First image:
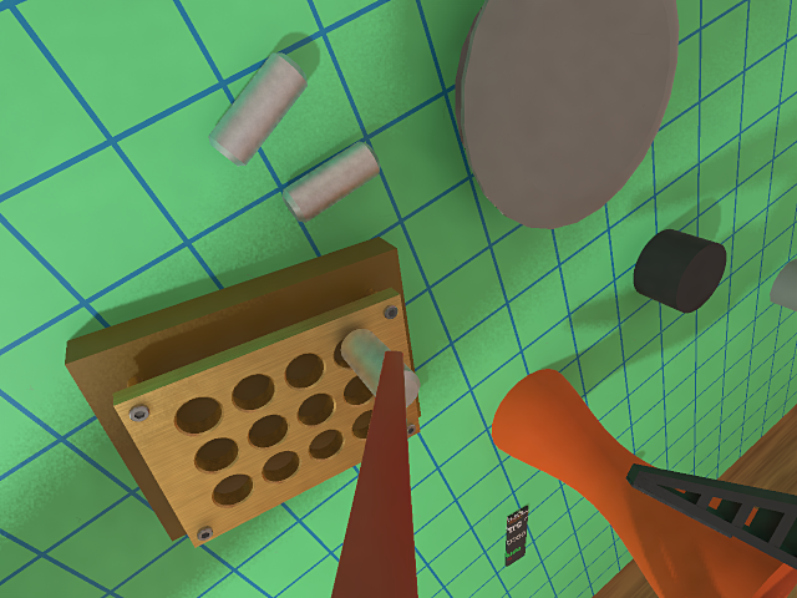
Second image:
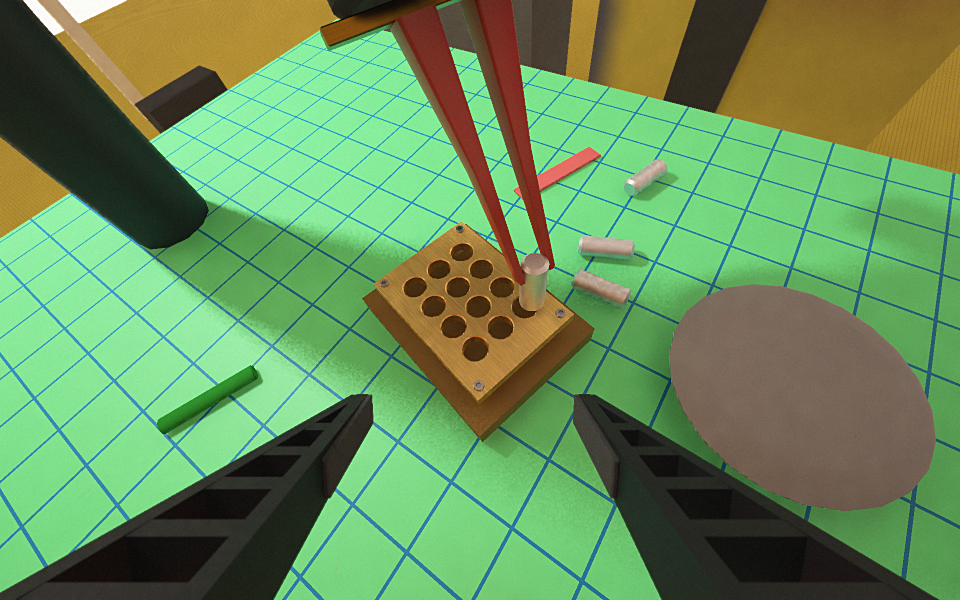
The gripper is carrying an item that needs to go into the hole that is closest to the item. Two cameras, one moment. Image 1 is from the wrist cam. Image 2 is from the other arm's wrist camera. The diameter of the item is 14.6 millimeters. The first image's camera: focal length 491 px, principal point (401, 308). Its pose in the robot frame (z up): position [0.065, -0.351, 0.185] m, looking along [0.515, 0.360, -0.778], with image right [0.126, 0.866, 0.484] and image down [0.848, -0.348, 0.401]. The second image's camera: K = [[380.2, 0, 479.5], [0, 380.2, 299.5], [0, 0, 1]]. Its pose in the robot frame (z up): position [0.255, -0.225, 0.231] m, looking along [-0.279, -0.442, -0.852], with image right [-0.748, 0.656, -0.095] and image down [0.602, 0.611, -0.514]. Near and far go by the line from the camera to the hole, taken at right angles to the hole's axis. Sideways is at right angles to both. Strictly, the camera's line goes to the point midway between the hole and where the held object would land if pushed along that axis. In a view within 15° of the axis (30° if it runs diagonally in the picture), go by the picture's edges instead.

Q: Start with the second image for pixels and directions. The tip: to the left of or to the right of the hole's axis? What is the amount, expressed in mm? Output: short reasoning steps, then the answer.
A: Tip at (531, 302), hole at (524, 306)
Gap along the axis ≈ 1.7 mm
Pushed straight in, it lands at (531, 304)
Its miss has a component of 6.8 px to the right
Scale that way ≈ 1.7 px/mm
Offset = 6.8 / 1.7 = 4.0 mm
Final answer: Right, 4.0 mm

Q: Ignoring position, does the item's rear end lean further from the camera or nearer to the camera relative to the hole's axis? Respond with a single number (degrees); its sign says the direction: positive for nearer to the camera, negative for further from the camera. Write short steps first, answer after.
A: If it were straight, the item would be seen about 31° from end-on
It's seen about 34° from end-on
Its rear end leans 34 - 31 = 3° further from the camera, so its tip points nearer to the camera
Final answer: -3

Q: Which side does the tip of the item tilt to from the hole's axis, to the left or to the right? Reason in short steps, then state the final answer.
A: Tip at (531, 302)
30 mm back along its center line: (534, 270)
If it were straight, that would be at (532, 273)
The difference has a component of 1.5 px to the right
At about 1.93 px/mm, that's 1.5 / 1.93 = 0.8 mm
Its rear end leans asin(0.8 / 30) = 2° that way, so its tip points to the left
Final answer: Left

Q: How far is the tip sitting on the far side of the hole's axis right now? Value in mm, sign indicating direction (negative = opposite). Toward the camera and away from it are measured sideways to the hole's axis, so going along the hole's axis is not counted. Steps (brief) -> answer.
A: The second image: tip at (531, 302), hole at (524, 306)
The first image: tip at (356, 344), hole at (352, 352)
Let g be the gap along the axis, d the offset away from the second image's camera, and s the offset to the right in the second image
s ≈ 4.0 mm
In the second image it looks 2.3 mm out along the axis: 0.5 g + 0.87 d - 0.02 s = 2.3
In the first image it looks -1.3 mm out along the axis: 0.62 g - 0.73 d - 0.28 s = -1.3
Solving: g = 1.7 mm, d = 1.7 mm
Final answer: 1.7
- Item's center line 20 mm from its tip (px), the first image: (379, 368)
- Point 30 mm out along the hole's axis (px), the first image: (388, 393)
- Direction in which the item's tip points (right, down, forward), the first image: [-0.46, -0.36, 0.81]
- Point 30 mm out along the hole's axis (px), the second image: (524, 277)
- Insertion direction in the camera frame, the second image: [0.10, 0.51, 0.85]
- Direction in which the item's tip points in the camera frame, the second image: [0.06, 0.56, 0.83]
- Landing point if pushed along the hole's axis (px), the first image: (355, 342)

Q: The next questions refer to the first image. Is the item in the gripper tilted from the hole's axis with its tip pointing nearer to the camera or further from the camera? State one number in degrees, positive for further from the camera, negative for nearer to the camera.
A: 3

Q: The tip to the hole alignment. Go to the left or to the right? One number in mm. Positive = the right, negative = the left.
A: -3.2

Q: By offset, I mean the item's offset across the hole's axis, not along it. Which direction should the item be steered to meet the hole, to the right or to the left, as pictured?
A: It should be steered to the left.
